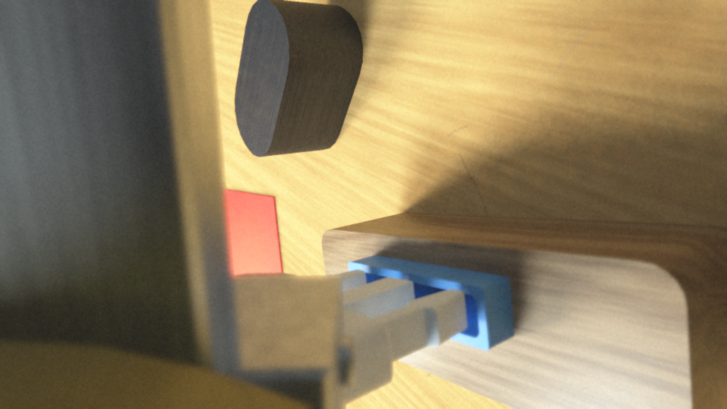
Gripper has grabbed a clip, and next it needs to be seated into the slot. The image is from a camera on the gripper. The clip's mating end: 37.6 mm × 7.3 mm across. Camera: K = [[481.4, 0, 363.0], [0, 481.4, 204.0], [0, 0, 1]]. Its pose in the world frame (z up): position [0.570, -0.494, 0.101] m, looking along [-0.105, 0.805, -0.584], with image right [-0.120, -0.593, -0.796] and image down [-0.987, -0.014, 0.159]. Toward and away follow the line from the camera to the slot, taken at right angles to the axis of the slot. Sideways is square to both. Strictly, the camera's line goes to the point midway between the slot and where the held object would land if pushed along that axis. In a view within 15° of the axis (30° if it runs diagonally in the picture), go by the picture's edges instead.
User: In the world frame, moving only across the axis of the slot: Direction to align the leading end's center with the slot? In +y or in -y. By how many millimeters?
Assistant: 1 mm +y

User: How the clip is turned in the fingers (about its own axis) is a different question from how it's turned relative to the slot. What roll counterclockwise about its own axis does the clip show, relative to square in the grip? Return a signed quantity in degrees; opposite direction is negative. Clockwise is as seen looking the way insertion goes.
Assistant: 10

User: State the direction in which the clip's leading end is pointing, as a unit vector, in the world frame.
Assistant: [0.00, 0.00, -1.00]

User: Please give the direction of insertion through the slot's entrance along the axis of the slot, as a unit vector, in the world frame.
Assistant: [0.00, 0.00, -1.00]

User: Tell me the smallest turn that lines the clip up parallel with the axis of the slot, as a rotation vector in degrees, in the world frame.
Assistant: [0, 0, 0]

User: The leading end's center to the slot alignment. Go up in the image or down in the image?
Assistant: down

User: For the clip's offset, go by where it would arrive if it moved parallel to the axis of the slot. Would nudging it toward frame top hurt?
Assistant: Yes

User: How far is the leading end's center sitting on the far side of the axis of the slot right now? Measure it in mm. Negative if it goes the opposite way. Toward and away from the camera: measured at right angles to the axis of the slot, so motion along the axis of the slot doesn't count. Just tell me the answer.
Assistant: -2

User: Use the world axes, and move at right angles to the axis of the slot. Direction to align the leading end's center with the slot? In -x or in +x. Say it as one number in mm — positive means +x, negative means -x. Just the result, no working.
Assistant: -2

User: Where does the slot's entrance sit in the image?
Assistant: (407, 299)

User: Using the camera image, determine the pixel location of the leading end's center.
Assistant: (404, 295)

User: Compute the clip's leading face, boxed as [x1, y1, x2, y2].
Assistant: [355, 268, 467, 329]

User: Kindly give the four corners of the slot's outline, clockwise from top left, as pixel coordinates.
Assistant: (353, 269), (475, 295), (480, 339), (357, 302)

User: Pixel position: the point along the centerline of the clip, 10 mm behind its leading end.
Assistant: (366, 308)

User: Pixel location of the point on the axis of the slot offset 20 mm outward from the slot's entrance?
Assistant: (329, 328)

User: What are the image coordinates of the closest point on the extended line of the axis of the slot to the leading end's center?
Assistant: (401, 301)

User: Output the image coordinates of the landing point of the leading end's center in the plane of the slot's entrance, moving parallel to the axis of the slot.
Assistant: (410, 293)

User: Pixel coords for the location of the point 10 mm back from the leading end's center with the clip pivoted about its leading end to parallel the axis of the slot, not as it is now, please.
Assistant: (366, 308)
